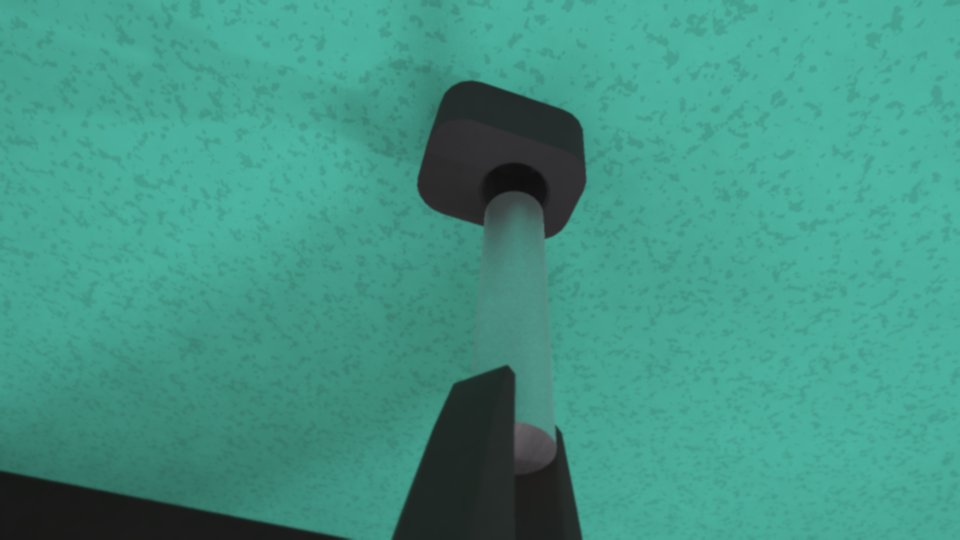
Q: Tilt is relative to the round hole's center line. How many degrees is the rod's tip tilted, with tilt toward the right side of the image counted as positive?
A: -2°
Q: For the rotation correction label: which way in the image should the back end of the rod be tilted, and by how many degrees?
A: Left, 2°
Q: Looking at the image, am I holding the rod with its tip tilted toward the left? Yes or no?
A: Yes
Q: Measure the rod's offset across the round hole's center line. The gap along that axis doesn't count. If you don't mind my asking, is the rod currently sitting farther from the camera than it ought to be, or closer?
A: farther
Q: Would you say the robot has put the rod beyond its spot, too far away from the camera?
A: Yes
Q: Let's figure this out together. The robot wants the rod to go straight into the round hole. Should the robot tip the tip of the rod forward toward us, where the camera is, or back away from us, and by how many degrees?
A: Forward toward us, 2 degrees.
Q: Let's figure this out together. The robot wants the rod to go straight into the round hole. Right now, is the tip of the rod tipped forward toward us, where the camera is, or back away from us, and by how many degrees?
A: Back away from us, 2 degrees.
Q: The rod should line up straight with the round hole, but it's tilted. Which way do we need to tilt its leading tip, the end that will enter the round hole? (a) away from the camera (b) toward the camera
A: b
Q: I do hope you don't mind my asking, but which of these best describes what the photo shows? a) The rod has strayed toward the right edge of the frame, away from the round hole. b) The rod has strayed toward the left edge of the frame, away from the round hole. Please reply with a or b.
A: a
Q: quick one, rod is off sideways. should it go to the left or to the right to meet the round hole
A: to the left
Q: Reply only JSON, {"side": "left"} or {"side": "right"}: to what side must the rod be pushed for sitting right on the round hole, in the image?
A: {"side": "left"}
